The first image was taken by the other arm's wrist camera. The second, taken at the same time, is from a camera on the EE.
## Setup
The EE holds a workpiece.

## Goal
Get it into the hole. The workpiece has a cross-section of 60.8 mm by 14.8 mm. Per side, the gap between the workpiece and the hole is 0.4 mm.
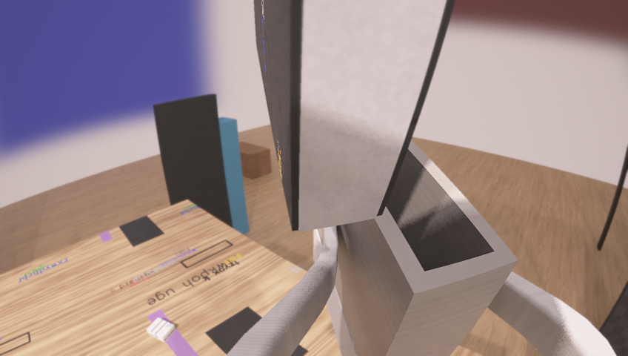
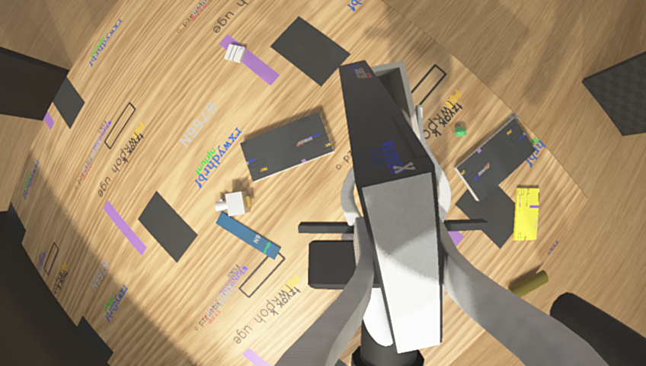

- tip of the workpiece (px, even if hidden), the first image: [301, 105]
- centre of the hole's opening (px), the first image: [393, 166]
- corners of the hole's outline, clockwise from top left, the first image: [329, 117], [375, 114], [494, 251], [424, 271]
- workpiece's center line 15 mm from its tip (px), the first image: [302, 44]
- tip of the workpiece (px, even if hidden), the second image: [364, 114]
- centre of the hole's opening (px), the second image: [398, 118]
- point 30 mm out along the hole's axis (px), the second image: [408, 120]
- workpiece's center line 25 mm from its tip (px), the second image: [369, 130]
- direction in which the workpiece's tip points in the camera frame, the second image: [0.03, -0.50, 0.87]
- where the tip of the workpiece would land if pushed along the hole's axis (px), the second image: [362, 113]
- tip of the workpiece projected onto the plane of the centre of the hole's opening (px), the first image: [301, 158]
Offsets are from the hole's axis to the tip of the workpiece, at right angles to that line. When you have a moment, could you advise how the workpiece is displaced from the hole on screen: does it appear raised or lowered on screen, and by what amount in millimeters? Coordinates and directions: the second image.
Raised, 2 mm
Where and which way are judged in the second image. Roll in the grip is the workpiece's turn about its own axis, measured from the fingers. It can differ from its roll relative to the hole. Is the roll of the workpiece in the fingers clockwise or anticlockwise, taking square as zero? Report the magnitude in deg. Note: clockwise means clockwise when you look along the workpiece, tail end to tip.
15° anticlockwise
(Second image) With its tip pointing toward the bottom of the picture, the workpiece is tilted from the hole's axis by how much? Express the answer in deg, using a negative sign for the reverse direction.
-17
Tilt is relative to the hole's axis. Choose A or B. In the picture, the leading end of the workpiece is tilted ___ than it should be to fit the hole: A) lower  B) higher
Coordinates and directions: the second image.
B
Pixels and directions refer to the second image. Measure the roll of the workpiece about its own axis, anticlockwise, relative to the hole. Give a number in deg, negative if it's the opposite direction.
1
